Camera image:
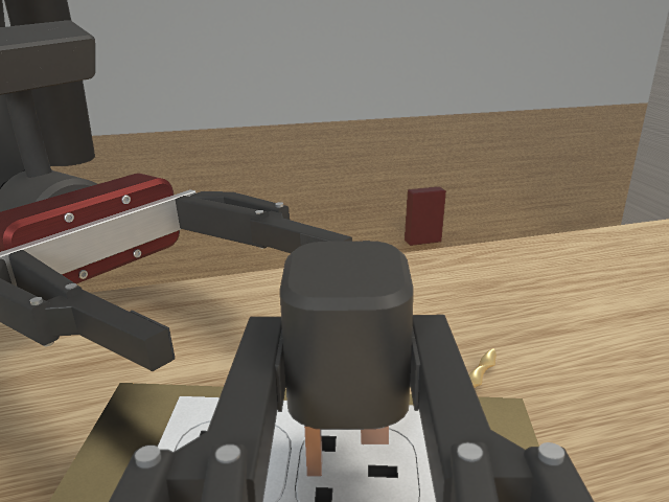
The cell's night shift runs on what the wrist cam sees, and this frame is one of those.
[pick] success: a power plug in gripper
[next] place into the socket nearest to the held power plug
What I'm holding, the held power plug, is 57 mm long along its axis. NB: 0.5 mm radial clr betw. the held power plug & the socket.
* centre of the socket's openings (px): (357, 470)
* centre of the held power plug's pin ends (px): (348, 441)
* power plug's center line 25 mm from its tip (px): (347, 370)
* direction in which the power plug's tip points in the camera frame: [0.02, 0.90, 0.43]
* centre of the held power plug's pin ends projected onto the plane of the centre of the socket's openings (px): (348, 467)
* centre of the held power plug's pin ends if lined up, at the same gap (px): (358, 443)
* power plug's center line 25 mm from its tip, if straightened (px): (350, 370)
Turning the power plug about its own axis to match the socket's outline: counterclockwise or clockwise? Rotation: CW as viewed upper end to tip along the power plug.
clockwise
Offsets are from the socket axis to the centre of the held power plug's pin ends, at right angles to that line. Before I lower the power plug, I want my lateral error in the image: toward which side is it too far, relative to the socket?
The left.
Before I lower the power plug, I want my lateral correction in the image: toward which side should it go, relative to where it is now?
The right.
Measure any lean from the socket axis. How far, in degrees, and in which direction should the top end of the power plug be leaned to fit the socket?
2° to the right
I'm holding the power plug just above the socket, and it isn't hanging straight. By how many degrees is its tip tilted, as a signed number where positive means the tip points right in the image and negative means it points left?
2°
